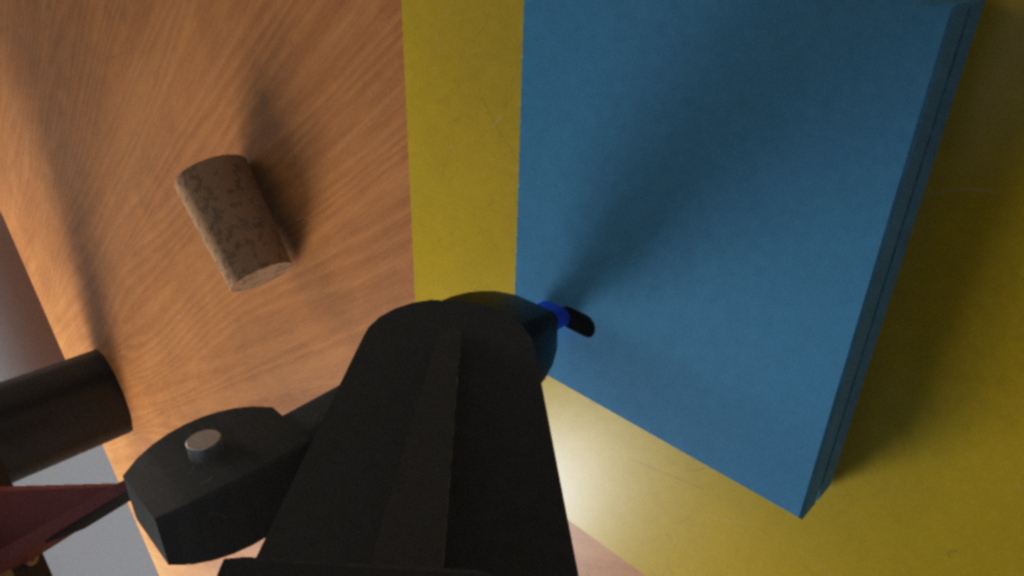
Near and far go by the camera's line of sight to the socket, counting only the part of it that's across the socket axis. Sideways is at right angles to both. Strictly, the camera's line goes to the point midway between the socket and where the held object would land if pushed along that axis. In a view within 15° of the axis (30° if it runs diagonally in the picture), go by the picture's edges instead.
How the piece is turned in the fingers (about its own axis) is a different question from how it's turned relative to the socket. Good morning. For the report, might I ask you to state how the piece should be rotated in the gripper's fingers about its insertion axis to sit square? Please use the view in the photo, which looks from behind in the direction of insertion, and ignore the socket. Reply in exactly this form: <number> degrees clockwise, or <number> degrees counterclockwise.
8 degrees clockwise

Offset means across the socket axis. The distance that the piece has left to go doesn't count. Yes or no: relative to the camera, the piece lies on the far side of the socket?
Yes

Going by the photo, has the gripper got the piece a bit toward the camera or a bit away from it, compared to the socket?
A bit away from the camera, 3.7 mm.

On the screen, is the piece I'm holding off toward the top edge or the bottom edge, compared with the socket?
top

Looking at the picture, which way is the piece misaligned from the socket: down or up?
Up

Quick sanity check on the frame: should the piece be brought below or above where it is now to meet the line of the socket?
Below
